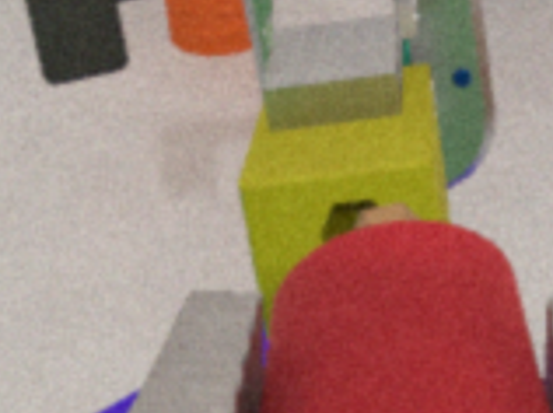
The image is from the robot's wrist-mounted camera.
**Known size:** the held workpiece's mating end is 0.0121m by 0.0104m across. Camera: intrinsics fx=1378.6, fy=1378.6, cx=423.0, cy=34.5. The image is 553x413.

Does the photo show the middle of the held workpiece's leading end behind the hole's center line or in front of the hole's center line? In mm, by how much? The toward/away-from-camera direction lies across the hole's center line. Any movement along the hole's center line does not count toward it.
13 mm in front
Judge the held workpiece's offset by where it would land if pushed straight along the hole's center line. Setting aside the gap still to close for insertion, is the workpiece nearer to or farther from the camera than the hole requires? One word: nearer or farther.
nearer
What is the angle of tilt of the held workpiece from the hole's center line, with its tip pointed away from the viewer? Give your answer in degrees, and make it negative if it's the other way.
0.6
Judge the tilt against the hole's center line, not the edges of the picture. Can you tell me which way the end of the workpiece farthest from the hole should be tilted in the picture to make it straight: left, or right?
Left
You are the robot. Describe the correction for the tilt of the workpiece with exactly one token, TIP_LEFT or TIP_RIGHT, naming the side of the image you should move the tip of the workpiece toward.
TIP_RIGHT
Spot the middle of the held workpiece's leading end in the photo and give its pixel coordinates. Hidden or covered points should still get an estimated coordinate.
[390, 238]
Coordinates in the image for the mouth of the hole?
[357, 232]
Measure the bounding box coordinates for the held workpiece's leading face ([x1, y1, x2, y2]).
[351, 203, 428, 273]
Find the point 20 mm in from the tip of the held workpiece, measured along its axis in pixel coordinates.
[394, 305]
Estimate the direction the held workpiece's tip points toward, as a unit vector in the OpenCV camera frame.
[-0.05, -0.28, 0.96]
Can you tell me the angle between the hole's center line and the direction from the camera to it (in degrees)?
24.8
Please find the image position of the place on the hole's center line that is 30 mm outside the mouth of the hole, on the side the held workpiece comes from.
[349, 322]
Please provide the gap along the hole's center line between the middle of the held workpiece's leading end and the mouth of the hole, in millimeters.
29
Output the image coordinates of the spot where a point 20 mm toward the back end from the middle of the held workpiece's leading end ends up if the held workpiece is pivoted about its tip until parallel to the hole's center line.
[387, 306]
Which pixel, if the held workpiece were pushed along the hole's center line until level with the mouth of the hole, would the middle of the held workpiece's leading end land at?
[393, 161]
